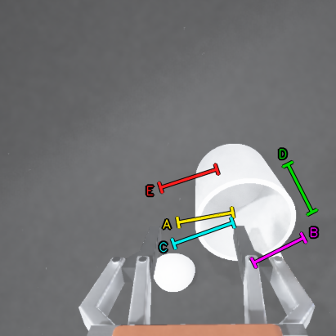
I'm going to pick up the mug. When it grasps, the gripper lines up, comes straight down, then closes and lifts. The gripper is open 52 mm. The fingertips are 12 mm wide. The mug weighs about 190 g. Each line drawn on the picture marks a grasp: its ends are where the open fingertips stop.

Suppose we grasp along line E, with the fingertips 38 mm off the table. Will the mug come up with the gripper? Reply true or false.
false
